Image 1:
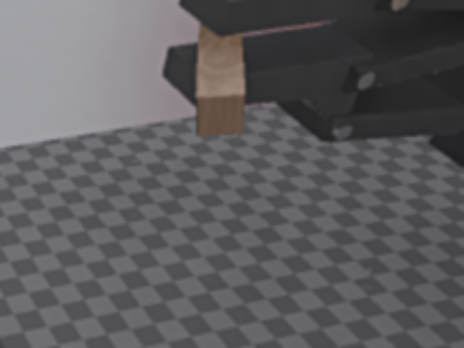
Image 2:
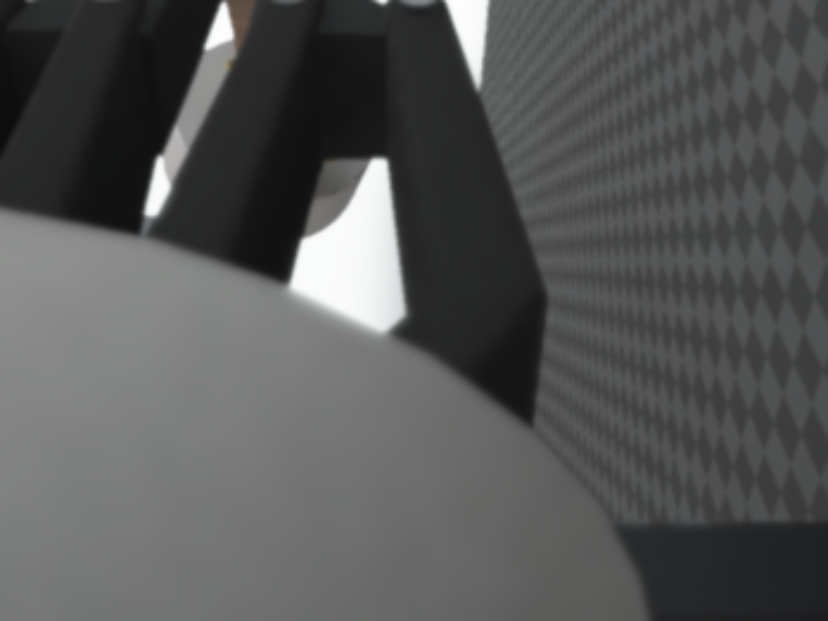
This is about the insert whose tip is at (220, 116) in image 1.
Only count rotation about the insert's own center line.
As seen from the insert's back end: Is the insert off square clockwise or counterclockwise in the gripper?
Clockwise

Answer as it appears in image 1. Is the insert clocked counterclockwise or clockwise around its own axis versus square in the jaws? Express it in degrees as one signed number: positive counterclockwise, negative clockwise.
+13

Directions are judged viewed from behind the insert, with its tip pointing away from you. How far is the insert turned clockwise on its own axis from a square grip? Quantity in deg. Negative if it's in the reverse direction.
+13

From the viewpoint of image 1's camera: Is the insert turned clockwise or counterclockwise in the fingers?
Counterclockwise
